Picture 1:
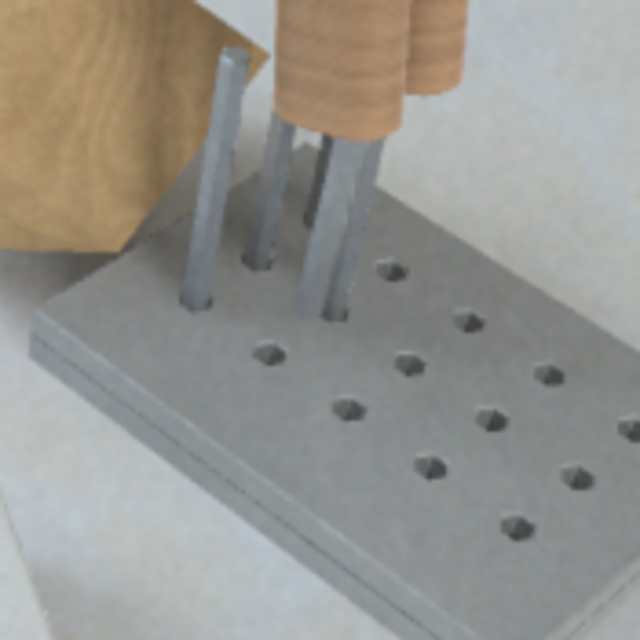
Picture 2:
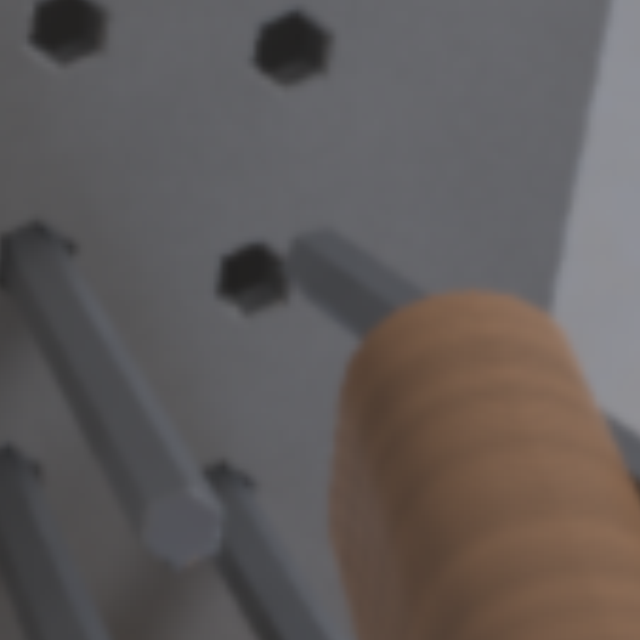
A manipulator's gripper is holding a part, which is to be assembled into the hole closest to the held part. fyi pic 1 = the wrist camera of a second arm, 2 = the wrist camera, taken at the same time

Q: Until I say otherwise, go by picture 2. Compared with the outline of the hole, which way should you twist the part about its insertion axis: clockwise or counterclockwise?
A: Twist it counterclockwise.
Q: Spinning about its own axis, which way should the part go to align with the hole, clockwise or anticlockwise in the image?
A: It should go anticlockwise.
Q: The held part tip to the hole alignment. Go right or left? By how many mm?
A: 0.6 mm left
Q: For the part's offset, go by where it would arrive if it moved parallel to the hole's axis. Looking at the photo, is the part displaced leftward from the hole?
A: No
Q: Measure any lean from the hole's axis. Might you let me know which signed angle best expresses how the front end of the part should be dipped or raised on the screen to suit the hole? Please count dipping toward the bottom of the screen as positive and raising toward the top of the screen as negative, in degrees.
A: -3°
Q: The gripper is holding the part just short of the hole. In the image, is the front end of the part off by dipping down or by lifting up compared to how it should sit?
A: down
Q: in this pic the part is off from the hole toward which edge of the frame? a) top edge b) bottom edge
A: a
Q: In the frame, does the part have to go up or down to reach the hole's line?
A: It has to go down in the frame.
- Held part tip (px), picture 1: [308, 311]
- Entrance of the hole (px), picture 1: [270, 352]
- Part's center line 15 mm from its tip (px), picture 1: [329, 228]
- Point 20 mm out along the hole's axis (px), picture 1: [293, 238]
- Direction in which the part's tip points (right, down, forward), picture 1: [-0.07, 0.64, 0.77]
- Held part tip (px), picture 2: [314, 261]
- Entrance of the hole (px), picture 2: [252, 281]
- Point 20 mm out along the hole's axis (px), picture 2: [344, 396]
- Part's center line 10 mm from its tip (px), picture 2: [377, 306]
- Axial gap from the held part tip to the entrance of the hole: 10.7 mm
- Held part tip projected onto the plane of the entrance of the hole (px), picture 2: [267, 207]
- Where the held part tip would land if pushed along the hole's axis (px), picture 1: [295, 370]
